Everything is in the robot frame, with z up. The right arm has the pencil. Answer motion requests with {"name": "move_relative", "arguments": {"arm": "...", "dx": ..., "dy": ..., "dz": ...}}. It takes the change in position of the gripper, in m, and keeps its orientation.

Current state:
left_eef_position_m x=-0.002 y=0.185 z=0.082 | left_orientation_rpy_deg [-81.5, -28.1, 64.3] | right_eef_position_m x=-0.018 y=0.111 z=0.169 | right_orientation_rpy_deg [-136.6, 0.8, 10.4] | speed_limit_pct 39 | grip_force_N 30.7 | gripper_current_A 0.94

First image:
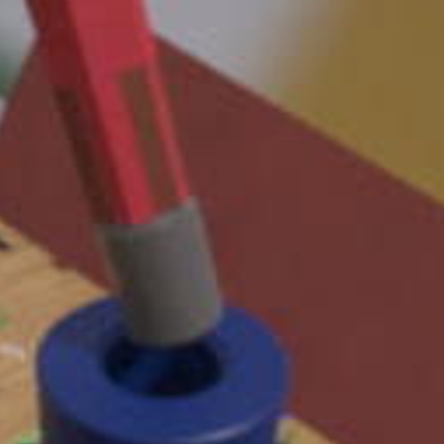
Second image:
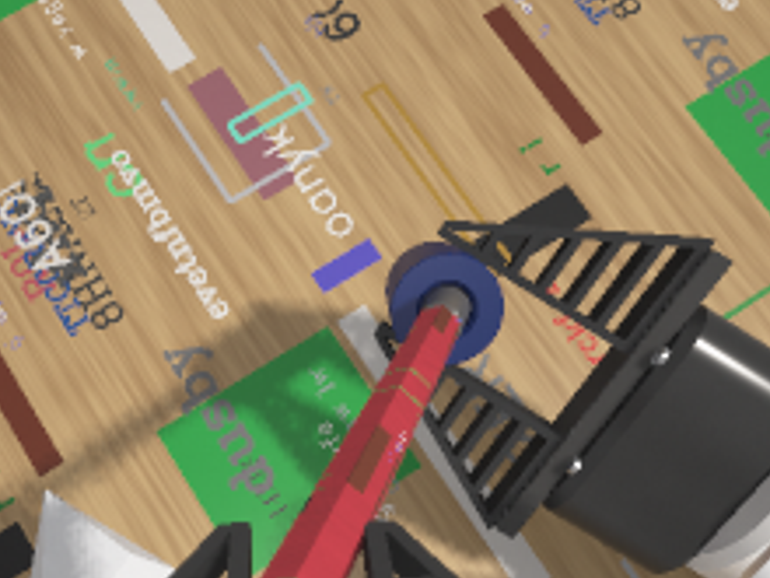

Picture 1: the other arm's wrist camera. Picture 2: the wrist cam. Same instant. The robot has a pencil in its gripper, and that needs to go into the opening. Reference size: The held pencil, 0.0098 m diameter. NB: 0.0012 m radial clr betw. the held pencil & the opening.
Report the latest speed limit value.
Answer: 39%

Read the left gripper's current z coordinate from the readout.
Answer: 0.082 m

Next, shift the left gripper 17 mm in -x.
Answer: {"name": "move_relative", "arguments": {"arm": "left", "dx": -0.017, "dy": 0.000, "dz": 0.000}}
